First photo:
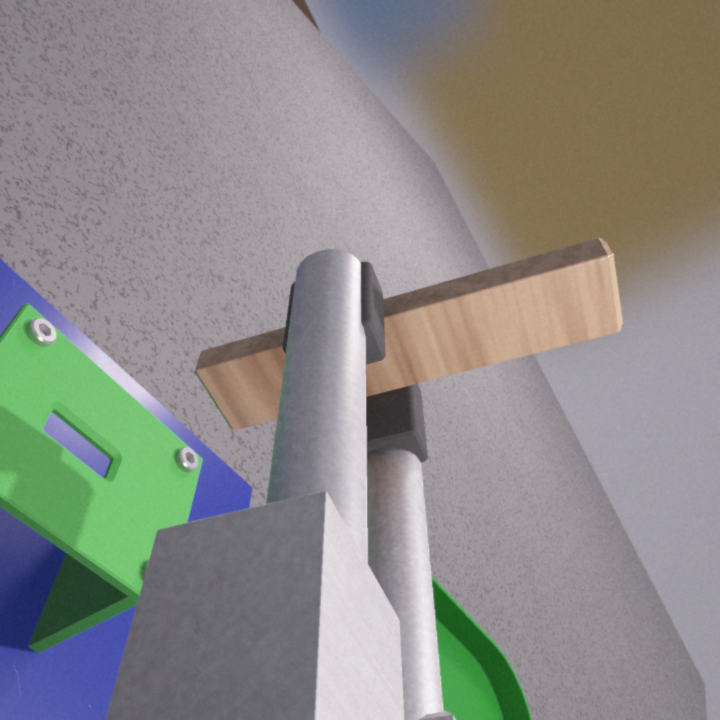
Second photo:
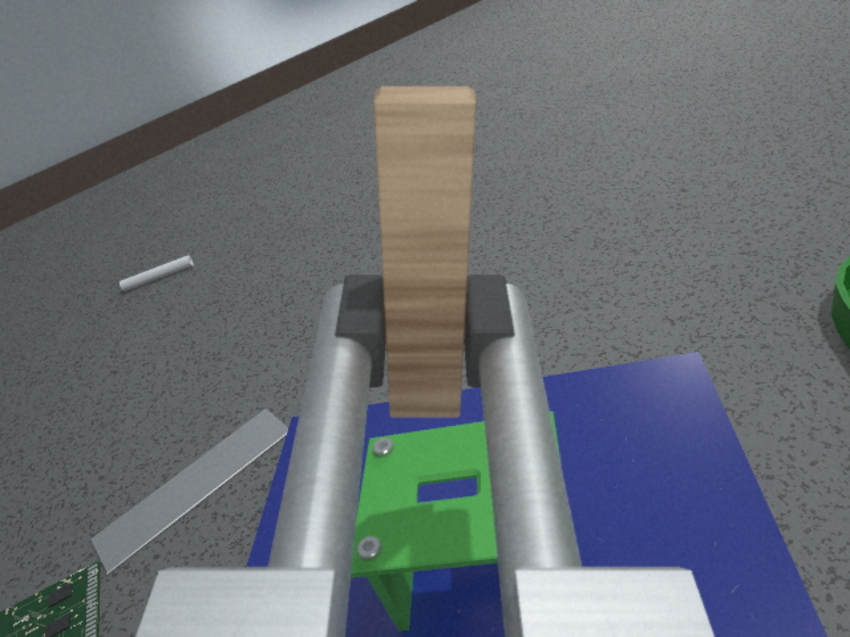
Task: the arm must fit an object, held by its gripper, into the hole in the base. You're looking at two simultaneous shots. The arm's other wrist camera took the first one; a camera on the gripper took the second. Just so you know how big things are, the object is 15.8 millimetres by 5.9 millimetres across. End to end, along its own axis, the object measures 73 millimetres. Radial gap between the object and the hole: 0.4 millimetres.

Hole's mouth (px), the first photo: (83,441)
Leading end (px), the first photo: (213,392)
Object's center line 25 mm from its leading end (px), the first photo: (341,358)
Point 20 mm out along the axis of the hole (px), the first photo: (156,397)
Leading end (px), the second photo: (424,410)
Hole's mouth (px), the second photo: (445,486)
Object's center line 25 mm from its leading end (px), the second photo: (424,326)
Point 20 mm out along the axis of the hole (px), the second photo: (425,435)
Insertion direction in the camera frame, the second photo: [0.27, 0.78, 0.57]
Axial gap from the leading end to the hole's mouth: 32.4 mm
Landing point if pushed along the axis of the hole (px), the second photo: (458,496)
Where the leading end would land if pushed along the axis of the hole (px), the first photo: (91,465)
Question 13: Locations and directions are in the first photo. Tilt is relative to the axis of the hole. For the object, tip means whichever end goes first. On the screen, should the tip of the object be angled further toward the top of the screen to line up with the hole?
No
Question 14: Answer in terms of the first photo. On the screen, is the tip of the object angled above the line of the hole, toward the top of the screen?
Yes
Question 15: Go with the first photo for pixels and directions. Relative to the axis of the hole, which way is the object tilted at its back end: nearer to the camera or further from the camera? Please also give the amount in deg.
Further, 5°
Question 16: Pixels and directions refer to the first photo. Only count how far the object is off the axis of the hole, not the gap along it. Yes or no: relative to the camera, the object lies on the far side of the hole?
No
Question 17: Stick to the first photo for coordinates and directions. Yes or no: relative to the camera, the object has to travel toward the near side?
No
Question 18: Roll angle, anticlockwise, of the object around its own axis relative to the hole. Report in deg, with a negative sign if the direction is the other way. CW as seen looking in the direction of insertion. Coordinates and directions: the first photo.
3
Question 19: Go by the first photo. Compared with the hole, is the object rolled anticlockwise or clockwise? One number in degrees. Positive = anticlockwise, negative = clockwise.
3
